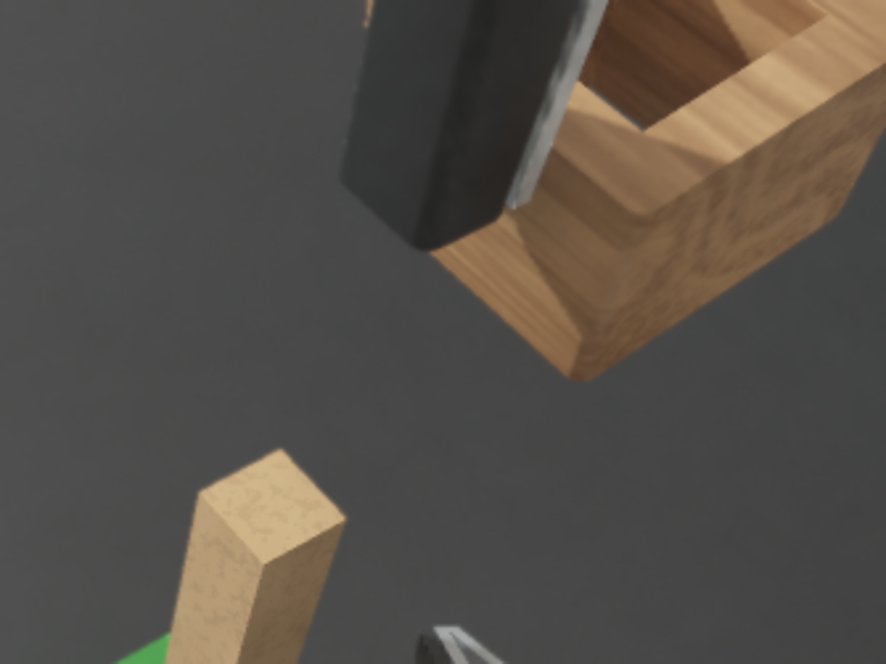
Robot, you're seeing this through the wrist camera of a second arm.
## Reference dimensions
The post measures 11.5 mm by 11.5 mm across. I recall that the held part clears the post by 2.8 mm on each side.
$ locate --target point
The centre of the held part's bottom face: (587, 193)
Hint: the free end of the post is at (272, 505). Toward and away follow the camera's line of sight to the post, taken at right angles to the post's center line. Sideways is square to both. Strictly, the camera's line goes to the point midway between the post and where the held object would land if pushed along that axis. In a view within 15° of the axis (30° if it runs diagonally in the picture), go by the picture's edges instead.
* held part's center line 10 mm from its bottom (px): (616, 98)
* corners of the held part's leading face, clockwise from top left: (342, 175), (594, 22), (845, 212), (578, 390)
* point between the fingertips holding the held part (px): (624, 97)
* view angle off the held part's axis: 45°
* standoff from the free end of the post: 46.7 mm
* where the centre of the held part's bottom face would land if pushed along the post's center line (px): (438, 534)

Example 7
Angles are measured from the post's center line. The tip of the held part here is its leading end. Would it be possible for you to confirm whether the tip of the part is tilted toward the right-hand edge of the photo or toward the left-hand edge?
It is tilted toward the right-hand edge.

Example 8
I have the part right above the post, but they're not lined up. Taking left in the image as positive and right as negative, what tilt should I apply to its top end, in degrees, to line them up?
-5°

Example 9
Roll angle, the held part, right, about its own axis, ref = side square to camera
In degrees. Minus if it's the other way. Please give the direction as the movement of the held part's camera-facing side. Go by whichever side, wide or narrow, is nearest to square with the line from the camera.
-34

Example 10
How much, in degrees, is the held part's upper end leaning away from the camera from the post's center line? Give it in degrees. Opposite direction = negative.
-8

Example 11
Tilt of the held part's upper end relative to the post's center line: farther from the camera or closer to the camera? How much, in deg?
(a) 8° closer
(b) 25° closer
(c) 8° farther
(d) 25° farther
a

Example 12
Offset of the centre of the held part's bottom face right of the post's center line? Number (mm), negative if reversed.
17.8
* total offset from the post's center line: 18.2 mm
